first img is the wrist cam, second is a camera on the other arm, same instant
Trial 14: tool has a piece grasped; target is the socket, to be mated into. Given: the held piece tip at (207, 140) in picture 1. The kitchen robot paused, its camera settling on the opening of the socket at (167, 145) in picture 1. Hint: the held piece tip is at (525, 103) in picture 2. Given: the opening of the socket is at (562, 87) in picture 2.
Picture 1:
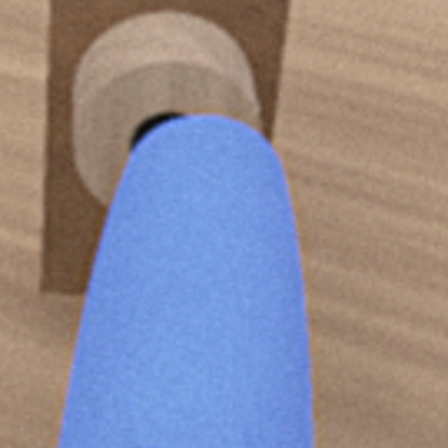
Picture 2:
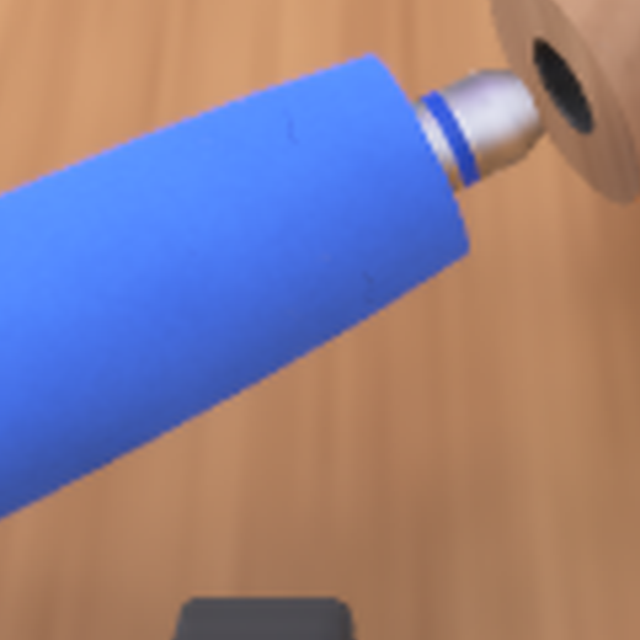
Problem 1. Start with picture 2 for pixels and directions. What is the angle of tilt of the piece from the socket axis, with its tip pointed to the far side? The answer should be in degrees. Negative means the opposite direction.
-5

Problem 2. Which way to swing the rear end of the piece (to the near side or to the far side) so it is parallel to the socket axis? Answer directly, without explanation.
near side

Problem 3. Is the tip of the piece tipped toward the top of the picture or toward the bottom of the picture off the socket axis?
down

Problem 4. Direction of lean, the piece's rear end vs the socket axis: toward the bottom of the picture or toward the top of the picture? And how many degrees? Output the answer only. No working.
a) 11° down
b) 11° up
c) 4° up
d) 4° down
c

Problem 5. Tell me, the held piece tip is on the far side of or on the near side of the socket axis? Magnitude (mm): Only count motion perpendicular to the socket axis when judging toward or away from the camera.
4.5 mm to the near side

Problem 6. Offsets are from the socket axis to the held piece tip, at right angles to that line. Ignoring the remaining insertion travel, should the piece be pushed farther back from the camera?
Yes.
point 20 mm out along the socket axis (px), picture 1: (180, 260)
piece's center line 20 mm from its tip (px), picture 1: (198, 259)
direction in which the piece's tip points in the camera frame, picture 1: [0.16, -0.57, 0.81]
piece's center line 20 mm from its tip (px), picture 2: (248, 236)
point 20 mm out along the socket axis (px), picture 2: (309, 229)
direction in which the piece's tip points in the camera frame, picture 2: [0.87, -0.43, 0.25]
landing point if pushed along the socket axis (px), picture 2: (578, 73)
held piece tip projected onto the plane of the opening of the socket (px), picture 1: (203, 119)

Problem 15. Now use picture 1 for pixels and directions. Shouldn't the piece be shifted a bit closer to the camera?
No

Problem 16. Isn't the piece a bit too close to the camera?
Yes
